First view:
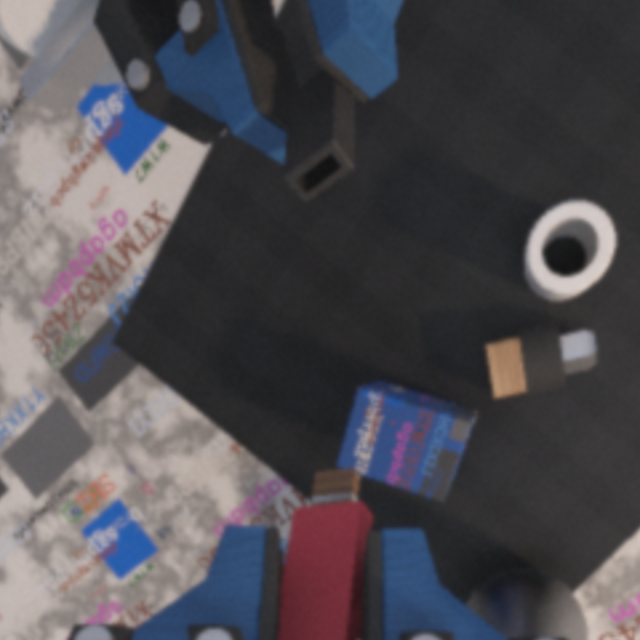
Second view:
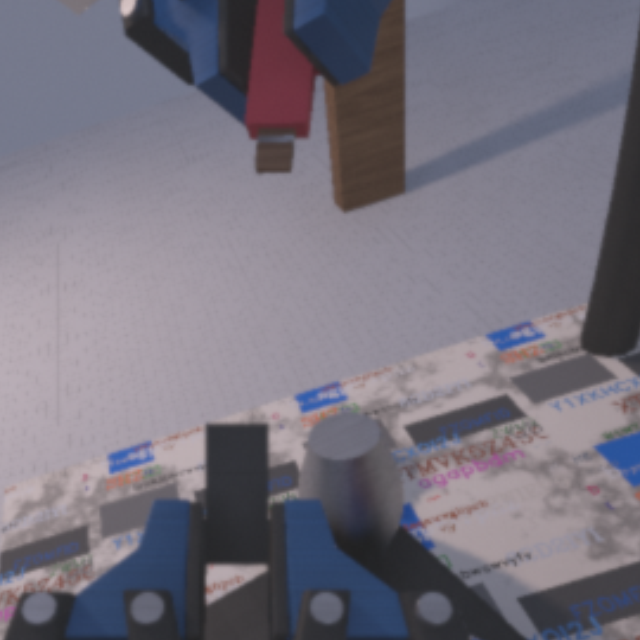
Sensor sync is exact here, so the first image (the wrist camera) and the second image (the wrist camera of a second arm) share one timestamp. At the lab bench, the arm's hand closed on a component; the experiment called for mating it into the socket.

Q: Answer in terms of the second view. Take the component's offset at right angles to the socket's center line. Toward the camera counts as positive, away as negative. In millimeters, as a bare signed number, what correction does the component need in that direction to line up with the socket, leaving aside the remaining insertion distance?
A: 16.4

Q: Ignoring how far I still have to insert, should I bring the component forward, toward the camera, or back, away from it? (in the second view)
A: I should bring it forward.

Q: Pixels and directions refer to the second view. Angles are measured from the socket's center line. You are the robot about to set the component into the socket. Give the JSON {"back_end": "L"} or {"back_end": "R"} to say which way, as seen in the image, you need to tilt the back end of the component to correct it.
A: {"back_end": "L"}

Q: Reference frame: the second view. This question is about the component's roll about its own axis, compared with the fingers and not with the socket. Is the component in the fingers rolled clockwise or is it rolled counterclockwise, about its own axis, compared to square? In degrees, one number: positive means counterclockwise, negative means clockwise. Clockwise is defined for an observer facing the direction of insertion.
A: 25

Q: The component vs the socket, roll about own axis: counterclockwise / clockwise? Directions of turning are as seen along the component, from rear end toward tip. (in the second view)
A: Clockwise
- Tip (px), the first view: (337, 473)
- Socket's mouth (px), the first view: (318, 174)
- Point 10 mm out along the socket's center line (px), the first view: (316, 212)
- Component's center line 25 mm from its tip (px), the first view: (319, 617)
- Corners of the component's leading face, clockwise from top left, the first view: (315, 472), (355, 467), (359, 474), (320, 479)
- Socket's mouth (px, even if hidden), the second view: (237, 424)
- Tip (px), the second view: (272, 170)
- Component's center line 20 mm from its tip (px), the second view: (285, 58)
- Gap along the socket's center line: 49.5 mm
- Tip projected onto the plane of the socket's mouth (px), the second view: (271, 433)
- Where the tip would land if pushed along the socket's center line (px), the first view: (341, 261)

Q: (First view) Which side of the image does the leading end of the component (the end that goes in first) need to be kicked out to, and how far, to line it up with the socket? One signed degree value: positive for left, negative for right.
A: 5°

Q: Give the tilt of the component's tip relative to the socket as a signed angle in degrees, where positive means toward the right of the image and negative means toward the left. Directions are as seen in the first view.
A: +5°

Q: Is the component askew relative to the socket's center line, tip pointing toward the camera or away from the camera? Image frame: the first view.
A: Toward
